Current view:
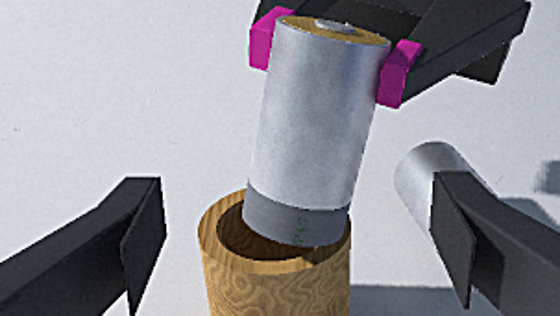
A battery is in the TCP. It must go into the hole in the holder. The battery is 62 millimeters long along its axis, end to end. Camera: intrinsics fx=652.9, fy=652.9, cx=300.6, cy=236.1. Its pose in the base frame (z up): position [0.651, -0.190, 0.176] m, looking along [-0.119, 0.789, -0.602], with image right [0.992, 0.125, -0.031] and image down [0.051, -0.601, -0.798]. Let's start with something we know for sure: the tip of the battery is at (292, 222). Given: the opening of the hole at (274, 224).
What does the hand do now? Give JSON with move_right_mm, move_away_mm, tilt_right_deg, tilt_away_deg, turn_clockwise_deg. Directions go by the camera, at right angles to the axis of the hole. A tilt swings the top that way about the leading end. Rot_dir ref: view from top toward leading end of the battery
{"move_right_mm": -6.0, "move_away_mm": 7.1, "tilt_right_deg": -14, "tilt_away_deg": -10, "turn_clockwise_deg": 0}
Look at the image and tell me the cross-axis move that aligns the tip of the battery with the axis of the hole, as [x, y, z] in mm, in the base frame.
[-7.2, 5.9, 0.0]
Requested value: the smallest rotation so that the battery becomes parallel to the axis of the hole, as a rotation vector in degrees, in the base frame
[12, -12, 0]
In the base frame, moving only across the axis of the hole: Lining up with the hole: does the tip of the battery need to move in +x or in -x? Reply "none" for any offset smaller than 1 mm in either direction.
-x
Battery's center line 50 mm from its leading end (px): (326, 68)
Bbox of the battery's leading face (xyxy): [241, 200, 342, 247]
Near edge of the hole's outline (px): (275, 258)
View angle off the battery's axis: 65°
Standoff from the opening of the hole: 5.5 mm
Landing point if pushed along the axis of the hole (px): (293, 236)
